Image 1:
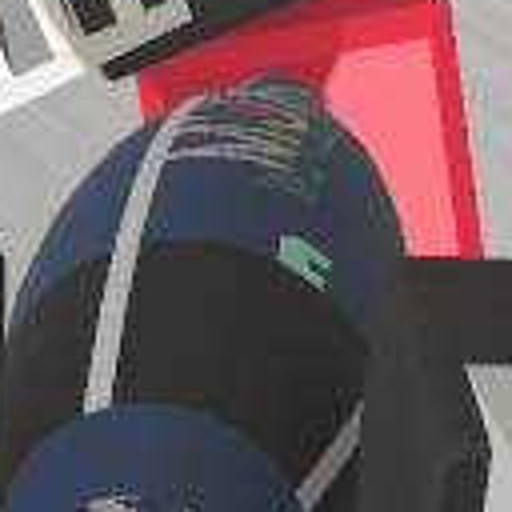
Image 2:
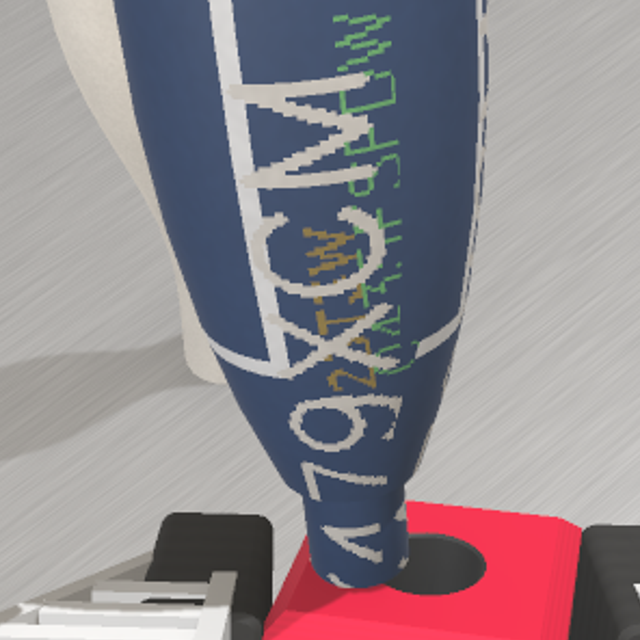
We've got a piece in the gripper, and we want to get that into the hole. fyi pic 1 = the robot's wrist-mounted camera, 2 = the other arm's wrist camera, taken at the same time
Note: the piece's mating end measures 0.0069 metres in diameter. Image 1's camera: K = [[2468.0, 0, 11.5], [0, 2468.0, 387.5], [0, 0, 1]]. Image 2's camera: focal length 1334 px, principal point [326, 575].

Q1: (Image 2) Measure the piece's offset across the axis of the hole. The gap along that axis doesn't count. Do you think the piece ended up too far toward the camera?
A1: Yes
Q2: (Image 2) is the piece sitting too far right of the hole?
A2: no
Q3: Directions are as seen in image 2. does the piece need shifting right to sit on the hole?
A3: yes
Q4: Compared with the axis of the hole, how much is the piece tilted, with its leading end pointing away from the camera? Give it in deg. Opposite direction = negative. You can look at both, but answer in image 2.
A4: +6
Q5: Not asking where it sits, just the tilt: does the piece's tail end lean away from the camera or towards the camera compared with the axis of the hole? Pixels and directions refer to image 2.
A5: towards
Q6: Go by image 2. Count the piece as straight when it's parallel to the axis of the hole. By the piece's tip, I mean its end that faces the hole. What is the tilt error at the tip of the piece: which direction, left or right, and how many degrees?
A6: Right, 5°
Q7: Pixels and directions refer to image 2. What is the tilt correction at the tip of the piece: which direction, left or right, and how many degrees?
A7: Left, 5°
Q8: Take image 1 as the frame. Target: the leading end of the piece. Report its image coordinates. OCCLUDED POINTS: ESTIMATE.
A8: [276, 126]
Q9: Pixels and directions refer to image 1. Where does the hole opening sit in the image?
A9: [310, 185]
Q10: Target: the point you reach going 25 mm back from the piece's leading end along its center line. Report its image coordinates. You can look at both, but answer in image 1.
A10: [235, 265]
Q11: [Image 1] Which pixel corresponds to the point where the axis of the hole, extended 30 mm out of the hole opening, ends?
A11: [343, 397]
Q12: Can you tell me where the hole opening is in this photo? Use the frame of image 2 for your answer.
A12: [426, 562]
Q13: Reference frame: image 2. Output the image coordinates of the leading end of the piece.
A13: [360, 558]
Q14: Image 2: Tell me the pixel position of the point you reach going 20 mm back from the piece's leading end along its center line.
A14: [332, 300]
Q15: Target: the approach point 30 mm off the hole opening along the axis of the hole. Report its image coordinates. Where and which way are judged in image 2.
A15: [448, 128]
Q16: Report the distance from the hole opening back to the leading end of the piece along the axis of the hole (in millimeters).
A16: 0.6
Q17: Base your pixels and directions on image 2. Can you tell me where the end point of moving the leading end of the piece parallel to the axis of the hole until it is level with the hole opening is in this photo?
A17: [360, 566]
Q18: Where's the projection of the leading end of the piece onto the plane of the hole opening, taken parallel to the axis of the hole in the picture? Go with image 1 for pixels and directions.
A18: [275, 123]
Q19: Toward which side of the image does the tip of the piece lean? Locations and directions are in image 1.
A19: Right
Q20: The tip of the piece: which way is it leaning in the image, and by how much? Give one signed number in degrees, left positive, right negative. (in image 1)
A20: -7°
